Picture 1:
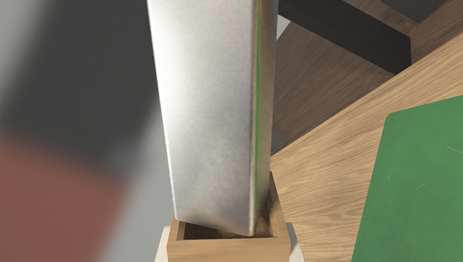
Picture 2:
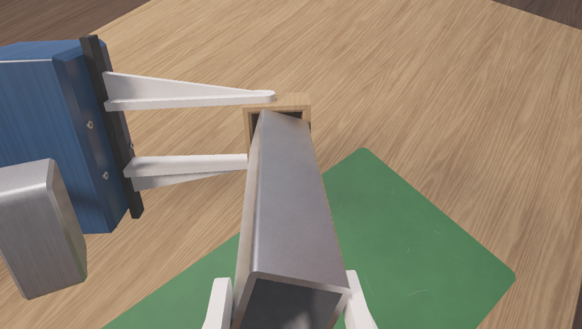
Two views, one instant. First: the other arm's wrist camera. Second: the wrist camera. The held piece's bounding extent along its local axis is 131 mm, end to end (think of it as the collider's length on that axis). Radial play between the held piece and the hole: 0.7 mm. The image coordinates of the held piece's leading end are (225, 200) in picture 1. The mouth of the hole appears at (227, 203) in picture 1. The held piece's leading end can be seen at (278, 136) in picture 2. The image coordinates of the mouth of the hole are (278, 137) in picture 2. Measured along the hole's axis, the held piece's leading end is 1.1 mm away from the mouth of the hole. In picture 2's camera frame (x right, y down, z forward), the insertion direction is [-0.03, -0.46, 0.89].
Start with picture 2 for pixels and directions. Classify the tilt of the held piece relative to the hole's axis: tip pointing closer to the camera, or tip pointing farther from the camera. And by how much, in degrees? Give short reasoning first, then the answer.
Tip at (278, 136)
50 mm back along its center line: (280, 177)
If it were straight, that would be at (278, 177)
The difference has a component of 0.1 px closer to the camera
At about 1.74 px/mm, that's 0.1 / 1.74 = 0.1 mm
Its tail end leans asin(0.1 / 50) = 0° that way
So: 0°

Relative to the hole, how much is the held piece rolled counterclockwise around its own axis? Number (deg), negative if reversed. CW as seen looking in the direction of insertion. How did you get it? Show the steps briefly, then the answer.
Across its tip, its midline runs from (255, 130) to (301, 142)
Matched to the hole, that would run from (254, 137) to (302, 135)
So it's rolled about 19° clockwise
So: -19

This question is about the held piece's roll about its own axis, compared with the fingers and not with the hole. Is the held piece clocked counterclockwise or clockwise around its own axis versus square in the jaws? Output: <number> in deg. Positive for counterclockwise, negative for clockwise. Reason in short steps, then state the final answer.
Across its tip, its midline runs from (255, 130) to (301, 142)
Square in the fingers, that would run from (254, 137) to (302, 135)
So it's rolled about 19° clockwise
So: -19

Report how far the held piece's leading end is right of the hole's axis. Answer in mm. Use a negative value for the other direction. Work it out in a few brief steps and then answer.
Tip at (278, 136), hole at (278, 137)
Gap along the axis ≈ 1.1 mm
Pushed straight in, it lands at (278, 135)
Its miss has a component of 0.3 px right
Scale that way ≈ 1.6 px/mm
Offset = 0.3 / 1.6 = 0.2 mm
So: 0.2

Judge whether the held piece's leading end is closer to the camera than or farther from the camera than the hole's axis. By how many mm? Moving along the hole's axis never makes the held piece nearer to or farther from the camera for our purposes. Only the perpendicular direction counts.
1.0 mm closer

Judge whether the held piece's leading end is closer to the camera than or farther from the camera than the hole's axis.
closer

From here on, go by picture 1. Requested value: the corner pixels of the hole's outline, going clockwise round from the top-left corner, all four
(191, 179), (262, 177), (274, 232), (182, 235)

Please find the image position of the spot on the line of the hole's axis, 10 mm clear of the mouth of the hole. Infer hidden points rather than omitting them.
(227, 182)

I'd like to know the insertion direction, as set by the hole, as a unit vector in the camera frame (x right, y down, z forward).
[0.02, 0.90, 0.44]

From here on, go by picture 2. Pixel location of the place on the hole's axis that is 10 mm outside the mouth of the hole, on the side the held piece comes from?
(278, 144)

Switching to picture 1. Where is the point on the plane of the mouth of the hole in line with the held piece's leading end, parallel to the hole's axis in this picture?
(225, 202)

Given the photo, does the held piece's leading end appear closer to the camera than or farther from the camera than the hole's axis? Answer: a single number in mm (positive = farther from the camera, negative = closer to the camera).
0.2
